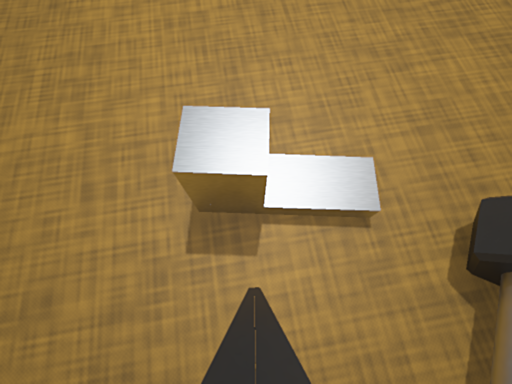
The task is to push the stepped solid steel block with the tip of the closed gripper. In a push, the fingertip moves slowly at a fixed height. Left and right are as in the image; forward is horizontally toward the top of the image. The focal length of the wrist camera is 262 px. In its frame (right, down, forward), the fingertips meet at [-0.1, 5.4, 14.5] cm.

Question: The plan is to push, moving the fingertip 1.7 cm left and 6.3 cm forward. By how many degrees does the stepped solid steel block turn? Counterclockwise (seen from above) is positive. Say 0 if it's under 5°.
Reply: -16

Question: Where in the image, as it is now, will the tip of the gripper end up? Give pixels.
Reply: [228, 184]
